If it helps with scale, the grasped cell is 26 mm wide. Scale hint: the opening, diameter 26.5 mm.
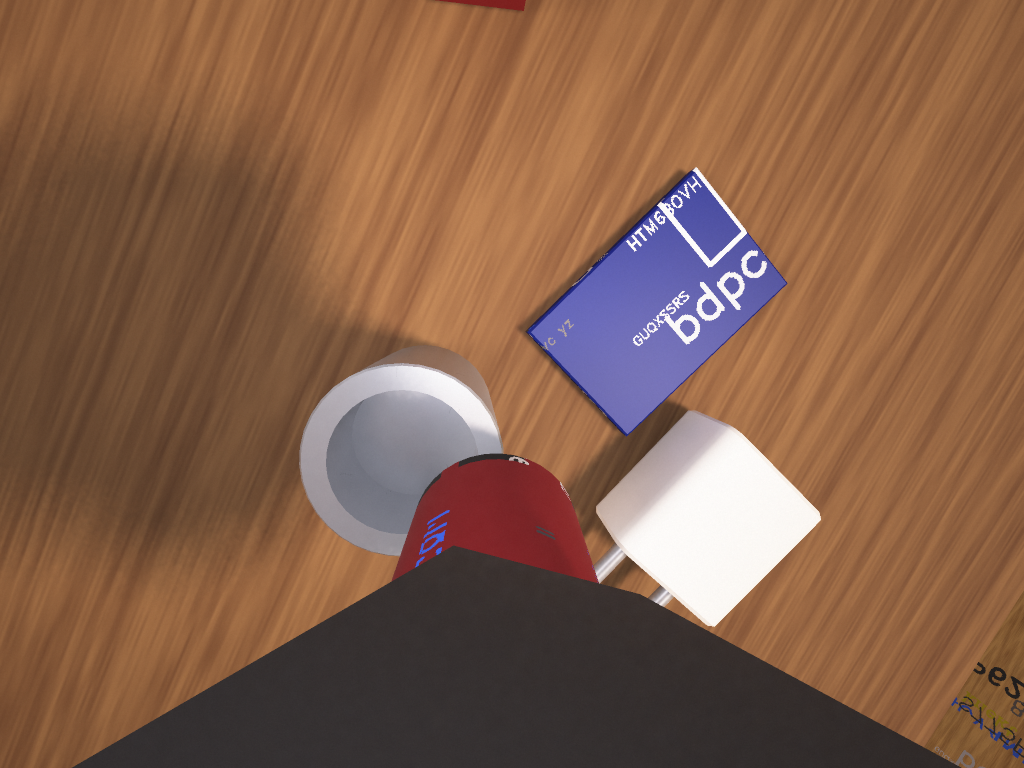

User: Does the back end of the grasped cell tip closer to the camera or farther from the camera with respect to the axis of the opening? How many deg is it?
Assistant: 5° farther
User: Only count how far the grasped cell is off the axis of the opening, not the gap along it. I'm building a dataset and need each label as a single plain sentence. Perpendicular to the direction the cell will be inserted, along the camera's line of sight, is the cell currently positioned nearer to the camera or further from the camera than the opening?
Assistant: It is positioned further from the camera.
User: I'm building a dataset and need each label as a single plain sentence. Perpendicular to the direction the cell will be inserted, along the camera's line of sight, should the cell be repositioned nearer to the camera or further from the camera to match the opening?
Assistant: It should be repositioned nearer to the camera.
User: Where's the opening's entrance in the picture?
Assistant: (403, 463)
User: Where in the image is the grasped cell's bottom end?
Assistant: (495, 527)
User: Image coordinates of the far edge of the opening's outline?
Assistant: (397, 533)
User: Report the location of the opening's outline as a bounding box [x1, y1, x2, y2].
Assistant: [326, 390, 478, 534]
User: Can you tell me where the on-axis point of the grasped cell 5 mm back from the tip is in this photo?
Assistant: (495, 546)
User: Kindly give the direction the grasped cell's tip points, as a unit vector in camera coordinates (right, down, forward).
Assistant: [-0.03, -0.23, 0.97]
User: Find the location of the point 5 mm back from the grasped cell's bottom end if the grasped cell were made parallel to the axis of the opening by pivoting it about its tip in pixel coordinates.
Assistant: (497, 543)
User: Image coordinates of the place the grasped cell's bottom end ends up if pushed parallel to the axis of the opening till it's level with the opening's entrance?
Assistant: (492, 502)
